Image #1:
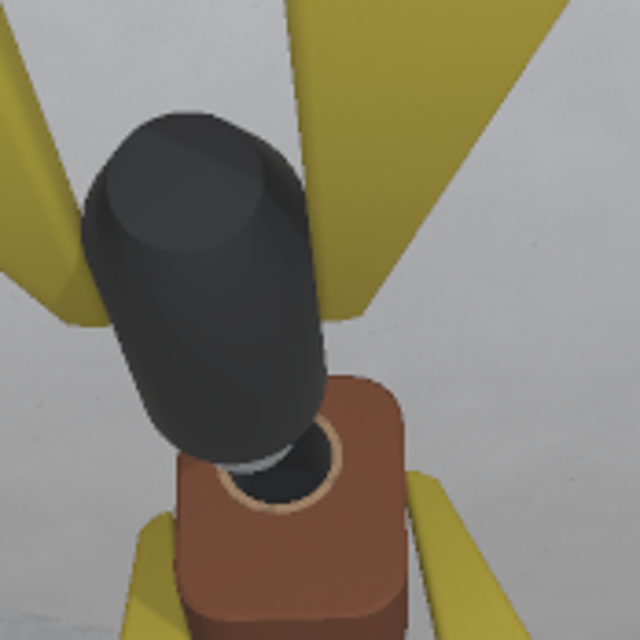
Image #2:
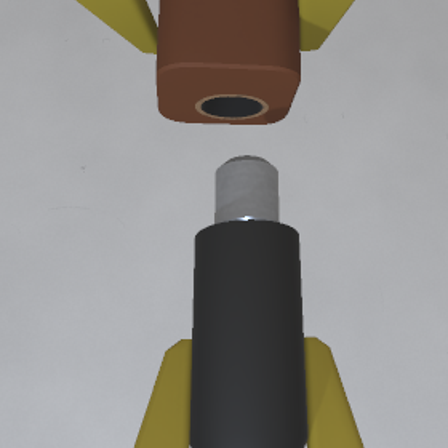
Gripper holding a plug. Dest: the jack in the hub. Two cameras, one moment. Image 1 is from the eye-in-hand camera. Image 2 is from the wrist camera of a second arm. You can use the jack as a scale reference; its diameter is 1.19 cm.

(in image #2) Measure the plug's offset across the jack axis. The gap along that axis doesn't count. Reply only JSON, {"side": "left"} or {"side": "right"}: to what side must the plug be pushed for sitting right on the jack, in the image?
{"side": "left"}
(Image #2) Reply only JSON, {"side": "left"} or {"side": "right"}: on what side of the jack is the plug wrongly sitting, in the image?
{"side": "right"}
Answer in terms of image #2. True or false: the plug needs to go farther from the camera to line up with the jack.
True
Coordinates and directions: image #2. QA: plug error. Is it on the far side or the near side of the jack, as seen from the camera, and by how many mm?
Near side, 2.6 mm
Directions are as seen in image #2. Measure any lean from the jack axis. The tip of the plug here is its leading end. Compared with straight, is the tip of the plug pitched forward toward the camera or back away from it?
The tip is pitched back away from the camera.
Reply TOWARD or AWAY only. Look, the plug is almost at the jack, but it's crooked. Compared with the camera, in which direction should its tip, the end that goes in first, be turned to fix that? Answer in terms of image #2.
TOWARD
